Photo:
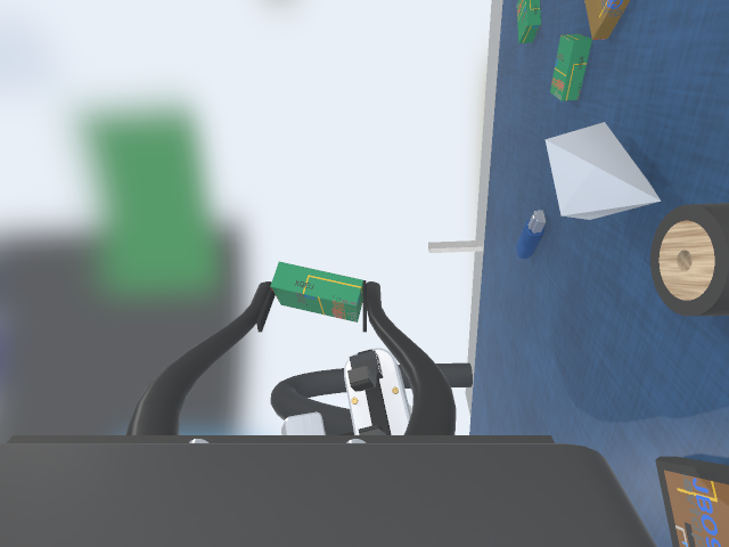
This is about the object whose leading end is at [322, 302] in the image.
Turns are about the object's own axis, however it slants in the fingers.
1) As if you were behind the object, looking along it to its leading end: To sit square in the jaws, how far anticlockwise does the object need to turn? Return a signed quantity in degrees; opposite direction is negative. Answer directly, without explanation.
13
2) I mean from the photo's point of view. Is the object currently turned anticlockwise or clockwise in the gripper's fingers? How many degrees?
clockwise, 13°
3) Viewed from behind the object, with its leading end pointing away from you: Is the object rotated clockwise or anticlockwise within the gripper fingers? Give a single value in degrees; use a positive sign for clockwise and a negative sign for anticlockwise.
13
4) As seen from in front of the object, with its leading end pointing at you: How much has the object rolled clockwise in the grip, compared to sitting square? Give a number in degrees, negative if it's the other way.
-13
